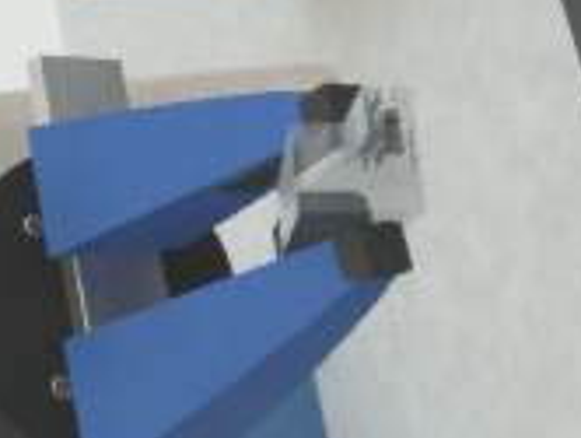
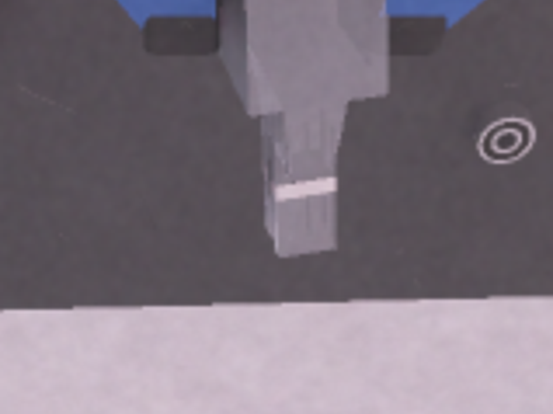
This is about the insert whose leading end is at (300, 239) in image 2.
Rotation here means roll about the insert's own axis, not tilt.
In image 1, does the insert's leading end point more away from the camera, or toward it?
Toward

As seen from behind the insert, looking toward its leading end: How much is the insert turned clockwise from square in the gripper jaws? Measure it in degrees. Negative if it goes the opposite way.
-10
